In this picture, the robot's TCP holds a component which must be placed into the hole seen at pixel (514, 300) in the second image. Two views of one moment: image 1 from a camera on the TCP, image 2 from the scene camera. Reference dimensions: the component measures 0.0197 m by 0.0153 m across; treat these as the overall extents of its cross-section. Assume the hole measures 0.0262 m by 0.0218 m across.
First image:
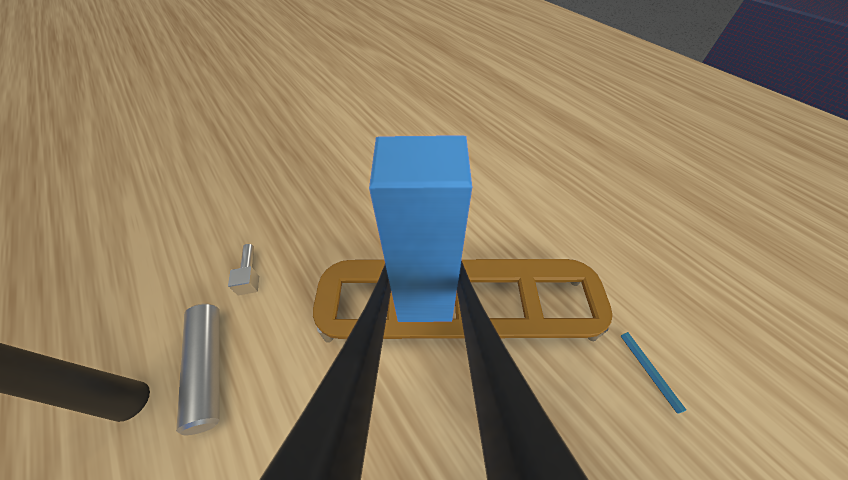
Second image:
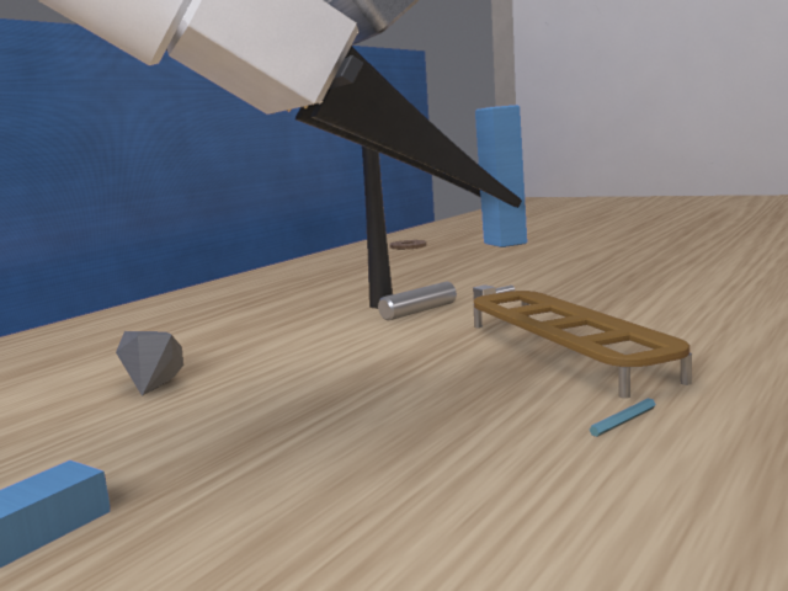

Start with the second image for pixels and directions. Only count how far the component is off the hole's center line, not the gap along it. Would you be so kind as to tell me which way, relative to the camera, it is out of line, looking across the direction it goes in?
Toward the camera

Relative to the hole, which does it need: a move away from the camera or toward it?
away

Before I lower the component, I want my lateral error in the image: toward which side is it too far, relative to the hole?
The left.
